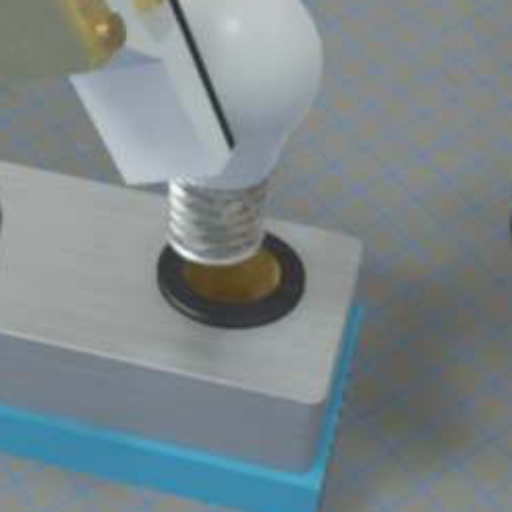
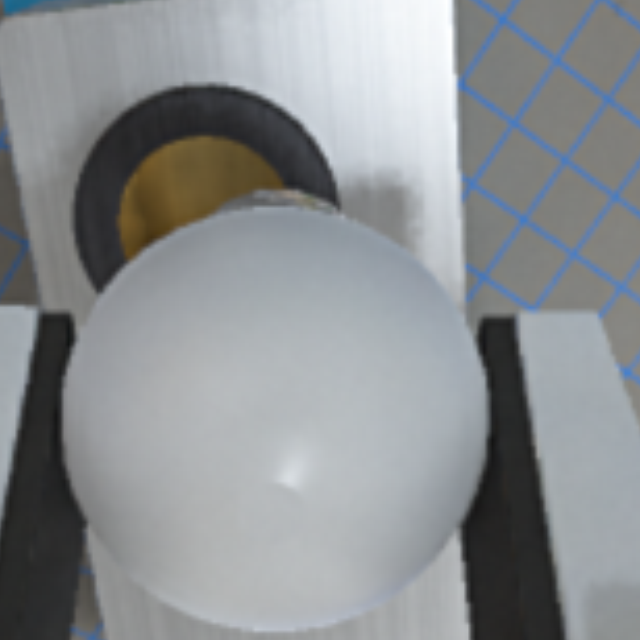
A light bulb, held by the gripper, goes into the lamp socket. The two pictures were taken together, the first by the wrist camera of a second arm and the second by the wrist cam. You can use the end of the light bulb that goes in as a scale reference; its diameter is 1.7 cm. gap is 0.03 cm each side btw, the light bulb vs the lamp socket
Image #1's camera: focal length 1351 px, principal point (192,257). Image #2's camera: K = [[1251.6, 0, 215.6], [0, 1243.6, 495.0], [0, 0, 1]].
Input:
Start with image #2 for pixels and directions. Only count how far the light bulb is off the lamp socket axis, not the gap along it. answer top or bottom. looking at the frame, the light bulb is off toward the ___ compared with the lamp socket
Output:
bottom
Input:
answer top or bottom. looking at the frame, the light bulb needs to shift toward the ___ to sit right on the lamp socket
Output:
top
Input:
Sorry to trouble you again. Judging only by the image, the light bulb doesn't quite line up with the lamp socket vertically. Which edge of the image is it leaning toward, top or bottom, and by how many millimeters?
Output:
Bottom, 1.6 mm
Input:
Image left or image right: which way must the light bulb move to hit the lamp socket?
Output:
Image left
